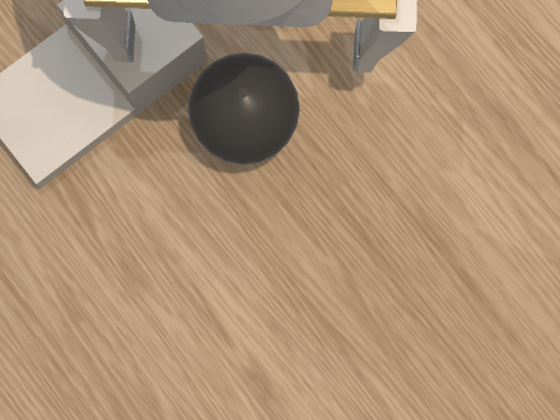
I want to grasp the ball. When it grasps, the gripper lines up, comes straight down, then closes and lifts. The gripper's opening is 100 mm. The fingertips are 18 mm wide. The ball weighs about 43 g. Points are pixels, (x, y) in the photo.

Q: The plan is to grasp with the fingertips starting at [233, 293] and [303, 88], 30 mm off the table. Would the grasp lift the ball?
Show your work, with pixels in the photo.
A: Way in: a finger hits the ball at [285, 77].
Answer: No.
